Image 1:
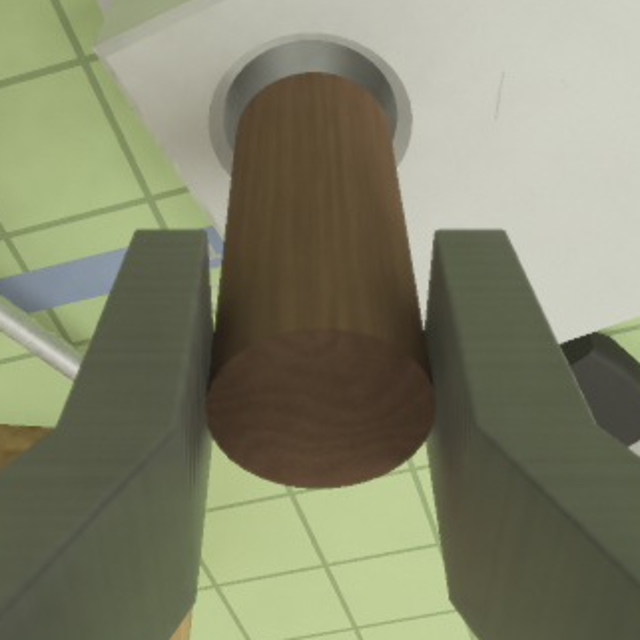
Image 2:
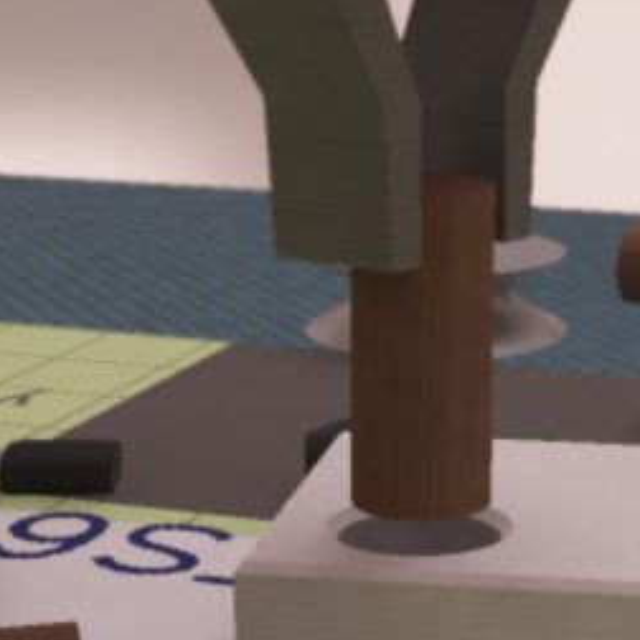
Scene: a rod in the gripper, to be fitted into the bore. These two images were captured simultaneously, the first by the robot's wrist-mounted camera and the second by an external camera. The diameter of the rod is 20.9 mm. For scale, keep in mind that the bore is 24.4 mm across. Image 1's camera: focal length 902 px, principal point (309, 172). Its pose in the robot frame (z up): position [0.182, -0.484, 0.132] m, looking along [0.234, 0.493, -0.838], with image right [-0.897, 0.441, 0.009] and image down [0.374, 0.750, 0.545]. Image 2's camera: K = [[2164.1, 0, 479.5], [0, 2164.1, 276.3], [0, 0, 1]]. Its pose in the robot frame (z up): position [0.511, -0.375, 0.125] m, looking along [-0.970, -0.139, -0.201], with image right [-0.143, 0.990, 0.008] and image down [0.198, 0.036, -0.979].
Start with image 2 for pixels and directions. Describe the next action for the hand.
It's lined up and straight, so push it straight in.
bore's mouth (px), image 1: (310, 127)
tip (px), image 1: (313, 142)
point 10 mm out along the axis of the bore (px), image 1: (311, 166)
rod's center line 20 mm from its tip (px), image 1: (315, 231)
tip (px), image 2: (421, 499)
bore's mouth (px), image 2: (419, 525)
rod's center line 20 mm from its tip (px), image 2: (421, 368)
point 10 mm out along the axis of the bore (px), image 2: (419, 460)
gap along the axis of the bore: 3.9 mm
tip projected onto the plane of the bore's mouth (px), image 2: (421, 524)
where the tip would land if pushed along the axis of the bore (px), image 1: (312, 127)
